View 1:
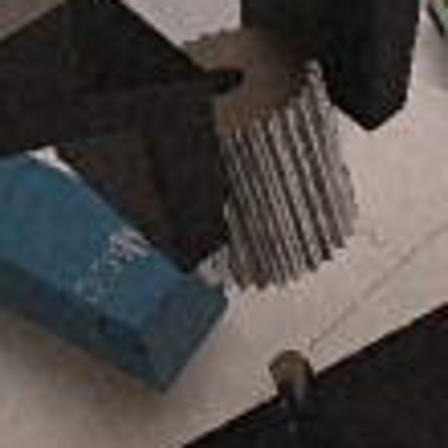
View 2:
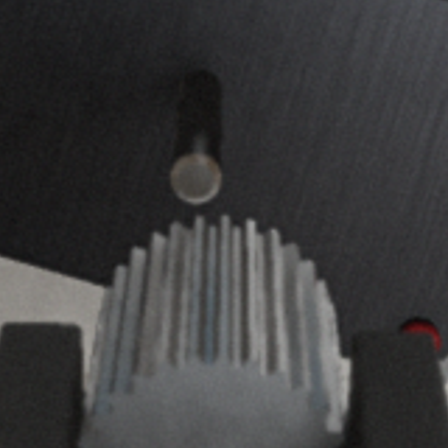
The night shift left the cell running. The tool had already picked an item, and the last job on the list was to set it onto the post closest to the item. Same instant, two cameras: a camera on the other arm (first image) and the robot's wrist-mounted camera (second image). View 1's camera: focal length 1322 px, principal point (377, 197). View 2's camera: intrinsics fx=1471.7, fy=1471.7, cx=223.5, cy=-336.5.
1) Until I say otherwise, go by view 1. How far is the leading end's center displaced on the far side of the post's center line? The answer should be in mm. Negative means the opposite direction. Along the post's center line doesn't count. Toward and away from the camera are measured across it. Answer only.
-1.4
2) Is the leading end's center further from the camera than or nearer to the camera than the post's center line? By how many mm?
1.4 mm nearer
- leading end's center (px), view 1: (271, 227)
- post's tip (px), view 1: (287, 360)
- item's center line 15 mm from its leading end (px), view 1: (236, 127)
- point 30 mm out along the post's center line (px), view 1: (223, 185)
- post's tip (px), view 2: (195, 181)
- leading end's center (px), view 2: (216, 329)
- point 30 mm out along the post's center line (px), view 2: (186, 343)
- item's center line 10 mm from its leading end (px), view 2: (215, 396)
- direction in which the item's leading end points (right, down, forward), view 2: [0.01, -0.10, 0.99]
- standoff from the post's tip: 22.9 mm
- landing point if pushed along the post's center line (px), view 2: (219, 208)
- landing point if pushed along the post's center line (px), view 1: (316, 358)
